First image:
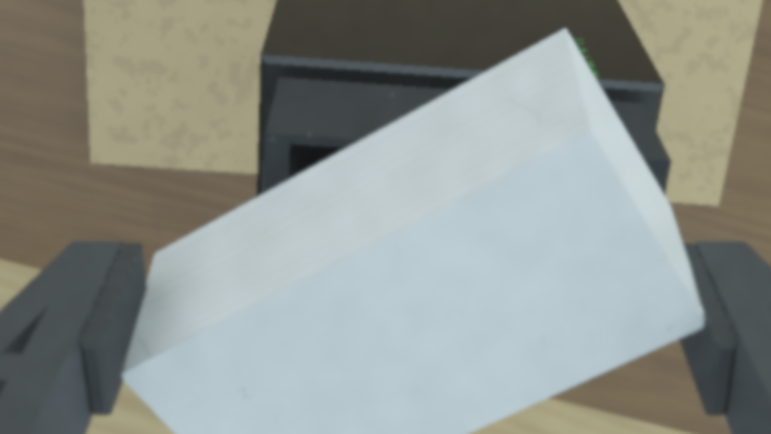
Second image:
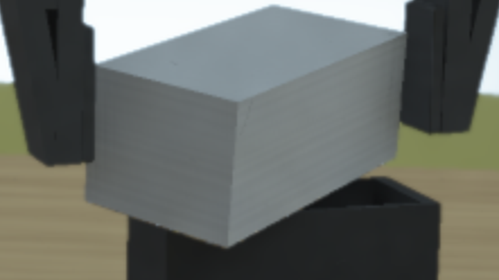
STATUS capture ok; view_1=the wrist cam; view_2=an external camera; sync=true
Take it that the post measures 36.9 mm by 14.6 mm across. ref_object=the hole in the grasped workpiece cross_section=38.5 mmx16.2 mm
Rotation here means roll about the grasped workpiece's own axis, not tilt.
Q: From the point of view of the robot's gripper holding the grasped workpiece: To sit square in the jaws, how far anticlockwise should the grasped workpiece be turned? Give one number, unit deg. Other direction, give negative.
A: -32
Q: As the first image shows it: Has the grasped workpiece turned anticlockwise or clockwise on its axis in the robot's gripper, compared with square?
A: anticlockwise
